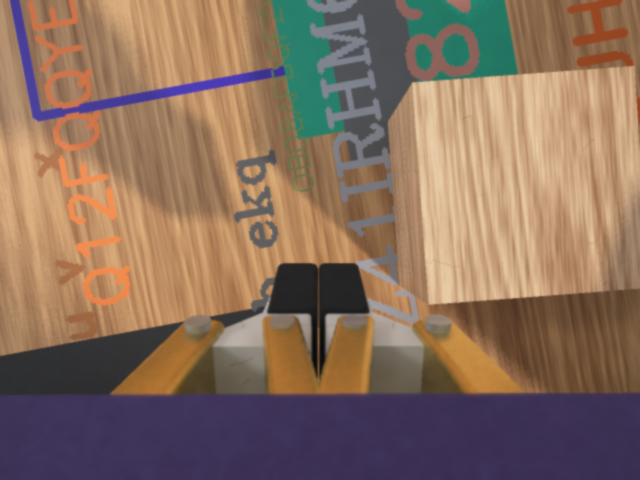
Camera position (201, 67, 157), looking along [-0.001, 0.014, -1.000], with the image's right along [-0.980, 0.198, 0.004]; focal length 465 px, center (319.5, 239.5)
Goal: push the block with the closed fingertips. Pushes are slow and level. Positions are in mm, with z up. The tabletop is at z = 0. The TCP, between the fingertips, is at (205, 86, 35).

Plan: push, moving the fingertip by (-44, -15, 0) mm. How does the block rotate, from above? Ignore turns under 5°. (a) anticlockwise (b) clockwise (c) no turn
c
